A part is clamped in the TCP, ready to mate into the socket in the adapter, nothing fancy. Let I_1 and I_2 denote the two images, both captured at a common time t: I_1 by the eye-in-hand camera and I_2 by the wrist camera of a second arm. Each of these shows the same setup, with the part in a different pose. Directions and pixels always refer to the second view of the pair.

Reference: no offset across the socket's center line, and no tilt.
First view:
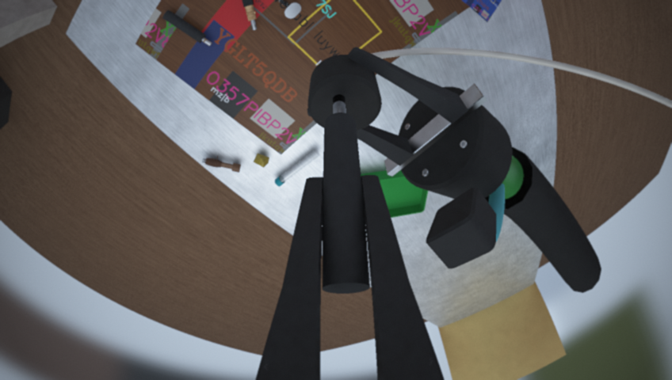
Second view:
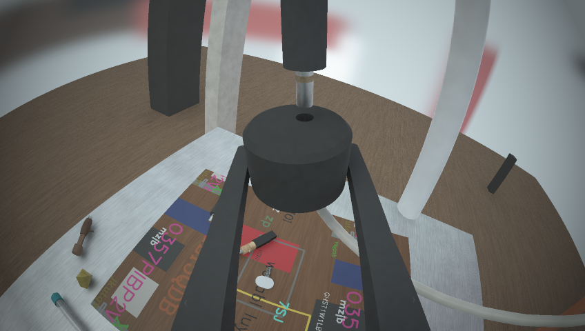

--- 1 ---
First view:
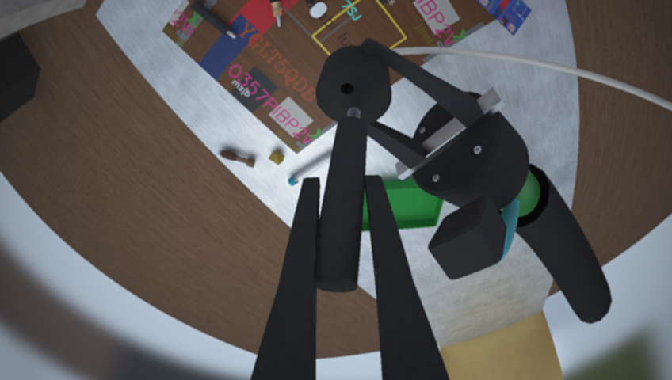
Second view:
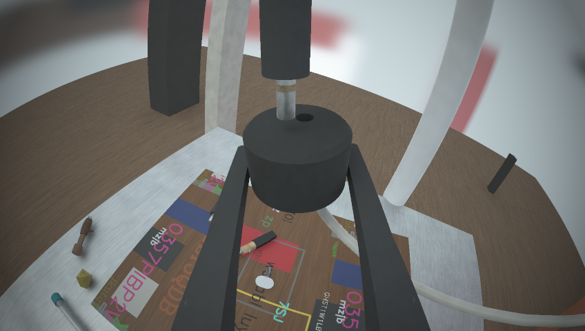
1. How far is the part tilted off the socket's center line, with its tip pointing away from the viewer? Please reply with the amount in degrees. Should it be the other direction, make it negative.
-2
